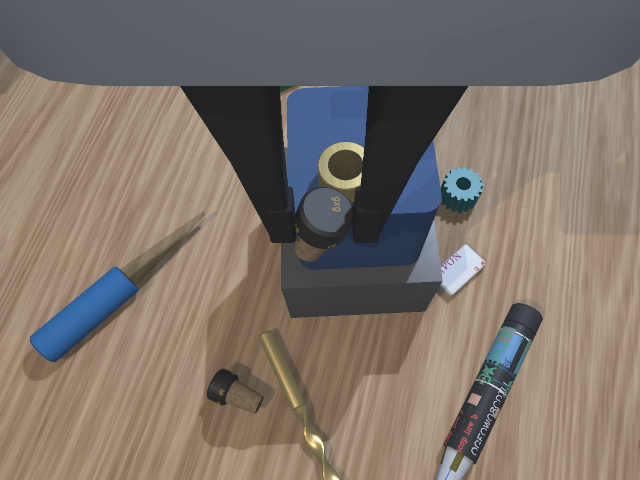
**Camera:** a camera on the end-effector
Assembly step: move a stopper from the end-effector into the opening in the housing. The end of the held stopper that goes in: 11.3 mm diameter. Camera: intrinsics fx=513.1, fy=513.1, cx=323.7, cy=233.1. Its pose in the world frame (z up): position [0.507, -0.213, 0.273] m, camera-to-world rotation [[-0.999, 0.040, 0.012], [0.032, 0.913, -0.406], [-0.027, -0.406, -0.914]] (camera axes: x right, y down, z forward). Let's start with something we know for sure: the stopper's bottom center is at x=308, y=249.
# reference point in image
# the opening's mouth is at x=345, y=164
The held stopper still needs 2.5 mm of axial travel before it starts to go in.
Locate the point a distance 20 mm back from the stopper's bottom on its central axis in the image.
x=324, y=218
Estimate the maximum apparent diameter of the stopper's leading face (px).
28 px
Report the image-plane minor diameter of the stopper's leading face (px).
24 px
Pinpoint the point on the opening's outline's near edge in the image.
x=346, y=180
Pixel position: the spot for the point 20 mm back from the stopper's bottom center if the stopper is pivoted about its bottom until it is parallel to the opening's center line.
x=304, y=221
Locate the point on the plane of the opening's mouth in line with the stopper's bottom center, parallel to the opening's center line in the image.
x=308, y=252
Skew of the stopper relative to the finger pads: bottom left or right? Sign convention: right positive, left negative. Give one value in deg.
-14
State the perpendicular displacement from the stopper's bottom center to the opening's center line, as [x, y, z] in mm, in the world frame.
[-13.2, -31.7, 0.0]
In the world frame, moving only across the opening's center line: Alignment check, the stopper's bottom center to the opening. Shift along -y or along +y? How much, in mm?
-y, 32 mm
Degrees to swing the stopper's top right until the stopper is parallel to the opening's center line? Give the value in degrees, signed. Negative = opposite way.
-16
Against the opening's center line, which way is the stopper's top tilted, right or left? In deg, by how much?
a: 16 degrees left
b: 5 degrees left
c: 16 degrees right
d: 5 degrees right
c
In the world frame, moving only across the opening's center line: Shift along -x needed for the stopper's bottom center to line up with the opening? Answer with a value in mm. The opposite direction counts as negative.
+13
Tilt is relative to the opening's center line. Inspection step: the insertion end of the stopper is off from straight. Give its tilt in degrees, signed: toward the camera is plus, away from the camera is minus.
4°
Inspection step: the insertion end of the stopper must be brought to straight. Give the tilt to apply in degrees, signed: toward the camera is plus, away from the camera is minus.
-4°
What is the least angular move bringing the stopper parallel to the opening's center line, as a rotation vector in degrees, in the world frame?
[-4, 16, 0]
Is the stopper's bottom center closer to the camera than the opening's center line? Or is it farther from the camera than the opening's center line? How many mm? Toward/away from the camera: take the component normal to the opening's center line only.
closer, 32 mm
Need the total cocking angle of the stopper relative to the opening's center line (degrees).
16 degrees
